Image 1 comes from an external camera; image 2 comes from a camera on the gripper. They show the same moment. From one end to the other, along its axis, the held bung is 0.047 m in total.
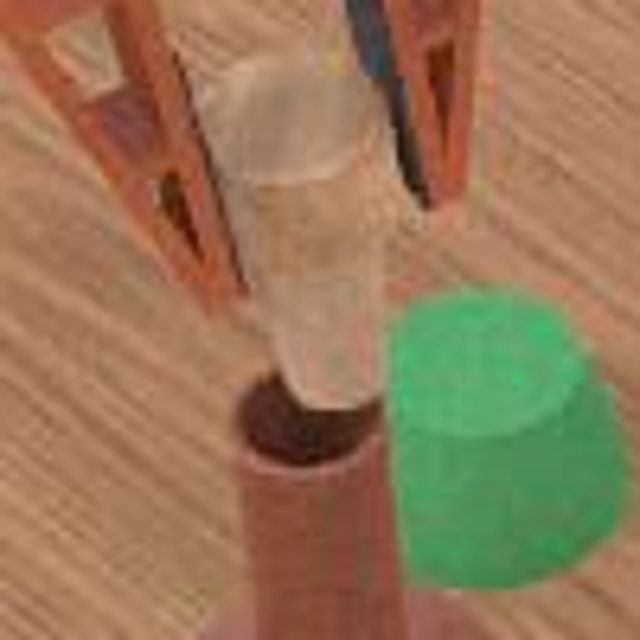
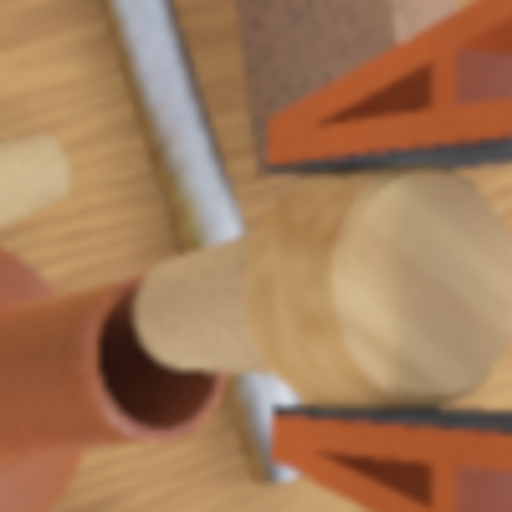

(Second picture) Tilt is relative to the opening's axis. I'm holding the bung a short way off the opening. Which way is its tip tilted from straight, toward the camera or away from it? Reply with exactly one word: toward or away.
away
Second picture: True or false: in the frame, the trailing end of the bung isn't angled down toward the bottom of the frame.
False
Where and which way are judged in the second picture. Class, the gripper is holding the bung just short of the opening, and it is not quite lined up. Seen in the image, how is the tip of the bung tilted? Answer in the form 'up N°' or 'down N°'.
up 3°
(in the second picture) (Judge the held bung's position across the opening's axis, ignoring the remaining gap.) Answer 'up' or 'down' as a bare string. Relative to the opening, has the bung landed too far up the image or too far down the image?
up
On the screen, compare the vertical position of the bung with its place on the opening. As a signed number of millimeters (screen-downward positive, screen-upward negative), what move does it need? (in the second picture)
+4.7 mm
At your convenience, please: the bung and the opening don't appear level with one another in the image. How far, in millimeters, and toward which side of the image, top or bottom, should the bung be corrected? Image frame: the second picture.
Toward the bottom, 4.7 mm
